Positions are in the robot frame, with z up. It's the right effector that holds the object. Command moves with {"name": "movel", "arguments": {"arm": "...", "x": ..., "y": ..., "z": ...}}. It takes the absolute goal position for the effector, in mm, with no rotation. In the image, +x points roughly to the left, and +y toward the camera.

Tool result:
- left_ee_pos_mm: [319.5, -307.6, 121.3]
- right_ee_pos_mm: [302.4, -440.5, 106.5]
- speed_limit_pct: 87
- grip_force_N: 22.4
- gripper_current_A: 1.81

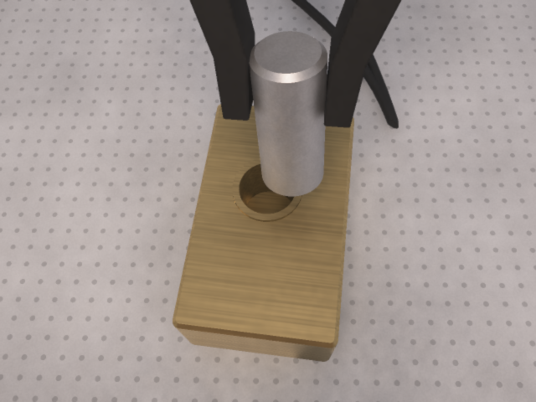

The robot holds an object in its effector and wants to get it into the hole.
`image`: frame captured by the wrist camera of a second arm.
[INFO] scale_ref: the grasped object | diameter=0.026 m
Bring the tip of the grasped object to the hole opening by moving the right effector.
{"name": "movel", "arguments": {"arm": "right", "x": 313.5, "y": -447.3, "z": 82.6}}
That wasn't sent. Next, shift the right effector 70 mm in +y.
{"name": "movel", "arguments": {"arm": "right", "x": 302.4, "y": -370.5, "z": 106.5}}
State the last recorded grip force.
22.4 N
